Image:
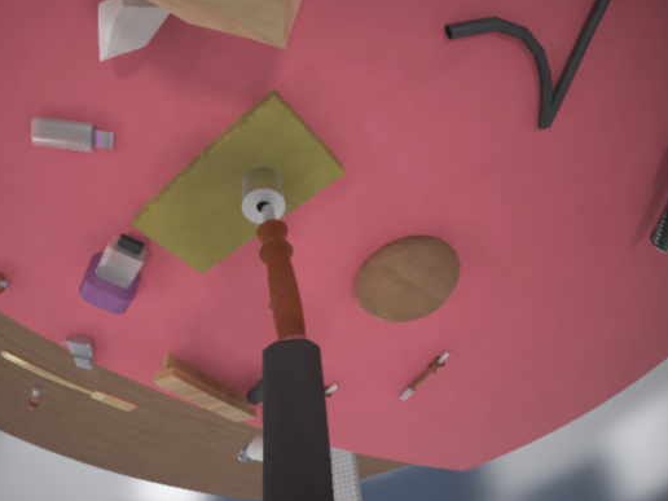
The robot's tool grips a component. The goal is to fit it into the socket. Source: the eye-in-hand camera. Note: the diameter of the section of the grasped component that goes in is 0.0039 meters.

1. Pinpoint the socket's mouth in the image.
(263, 206)
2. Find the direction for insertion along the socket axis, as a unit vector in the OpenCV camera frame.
[-0.02, -0.67, 0.74]
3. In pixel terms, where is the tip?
(267, 209)
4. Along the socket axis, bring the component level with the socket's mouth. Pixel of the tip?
(267, 206)
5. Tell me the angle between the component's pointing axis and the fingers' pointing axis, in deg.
7°
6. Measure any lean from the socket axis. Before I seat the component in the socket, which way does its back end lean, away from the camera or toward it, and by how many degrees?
Toward the camera, by 4 degrees.
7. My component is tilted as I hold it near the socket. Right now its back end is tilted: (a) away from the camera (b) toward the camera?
b
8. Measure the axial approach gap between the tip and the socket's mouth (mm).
1.7 mm
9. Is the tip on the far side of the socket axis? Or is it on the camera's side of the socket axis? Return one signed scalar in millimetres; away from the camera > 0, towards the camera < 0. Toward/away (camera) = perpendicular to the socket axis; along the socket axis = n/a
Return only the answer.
-0.2
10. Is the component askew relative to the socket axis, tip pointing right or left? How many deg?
Left, 4°
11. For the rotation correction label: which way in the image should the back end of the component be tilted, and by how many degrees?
Left, 4°
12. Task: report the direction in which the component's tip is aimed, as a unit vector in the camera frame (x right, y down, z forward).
[-0.09, -0.62, 0.78]
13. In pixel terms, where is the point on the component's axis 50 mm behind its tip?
(291, 333)
